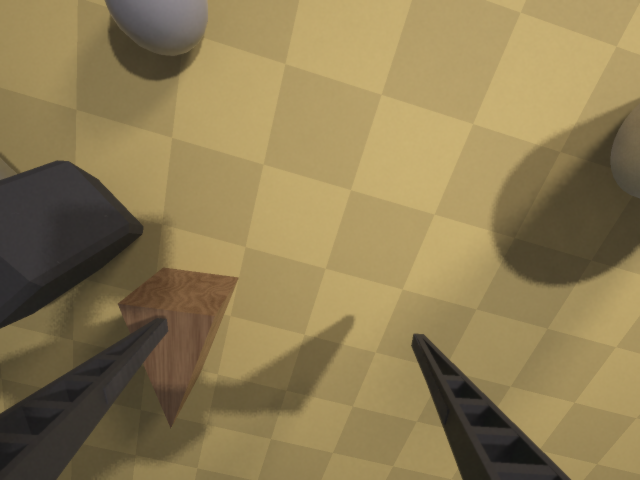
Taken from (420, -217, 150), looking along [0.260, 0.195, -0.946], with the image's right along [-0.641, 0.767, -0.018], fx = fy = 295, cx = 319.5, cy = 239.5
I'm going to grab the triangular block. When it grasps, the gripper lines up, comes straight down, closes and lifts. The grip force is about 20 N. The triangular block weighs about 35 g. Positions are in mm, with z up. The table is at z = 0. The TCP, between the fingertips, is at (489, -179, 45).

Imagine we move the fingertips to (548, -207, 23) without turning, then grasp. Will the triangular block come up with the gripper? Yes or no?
Yes

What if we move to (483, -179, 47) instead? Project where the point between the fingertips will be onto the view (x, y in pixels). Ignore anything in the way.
(298, 326)

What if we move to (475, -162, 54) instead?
(343, 348)

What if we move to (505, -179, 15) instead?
(277, 317)

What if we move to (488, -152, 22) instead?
(337, 332)
